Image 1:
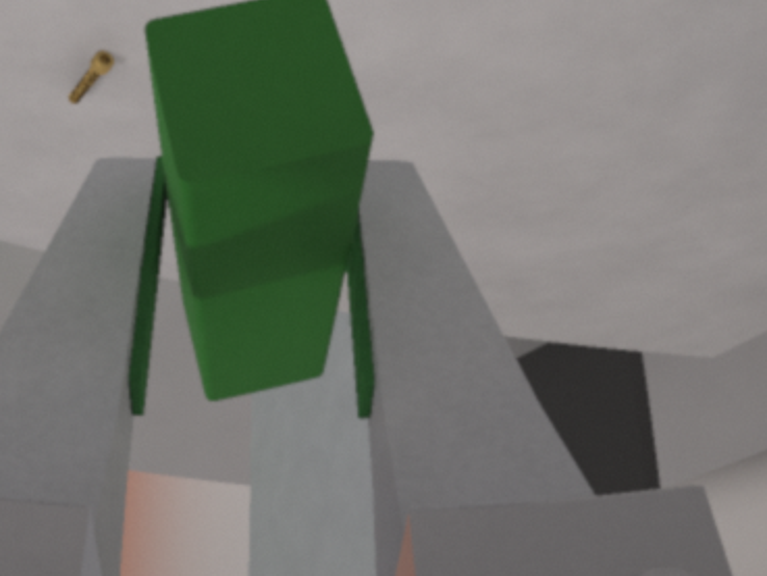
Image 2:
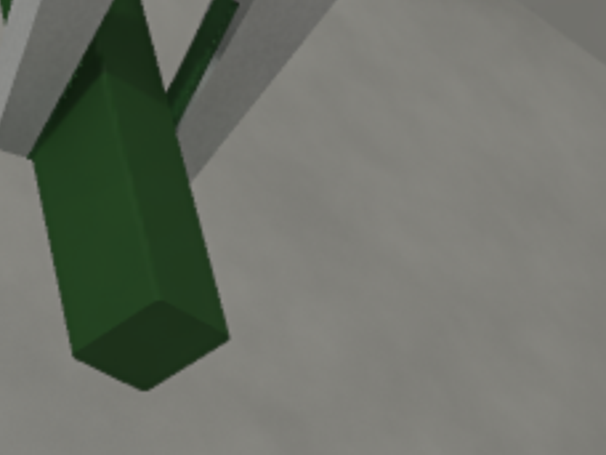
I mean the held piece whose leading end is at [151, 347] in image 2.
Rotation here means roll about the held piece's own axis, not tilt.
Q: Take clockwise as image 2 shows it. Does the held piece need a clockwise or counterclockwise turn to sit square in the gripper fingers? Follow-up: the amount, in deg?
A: counterclockwise, 14 degrees
